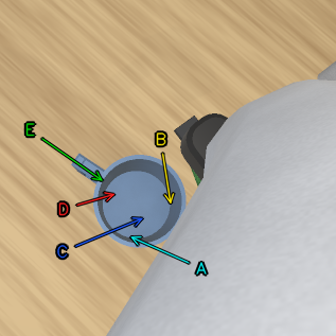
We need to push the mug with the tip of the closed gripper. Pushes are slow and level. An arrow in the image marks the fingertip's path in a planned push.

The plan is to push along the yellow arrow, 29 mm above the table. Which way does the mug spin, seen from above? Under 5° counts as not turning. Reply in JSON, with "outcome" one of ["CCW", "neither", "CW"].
{"outcome": "CW"}
